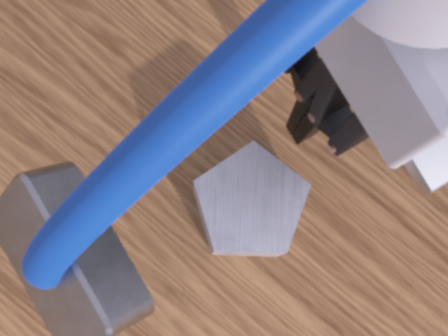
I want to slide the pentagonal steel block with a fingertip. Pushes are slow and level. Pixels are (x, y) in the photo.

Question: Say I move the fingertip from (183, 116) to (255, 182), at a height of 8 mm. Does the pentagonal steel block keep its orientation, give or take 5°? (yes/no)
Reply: no
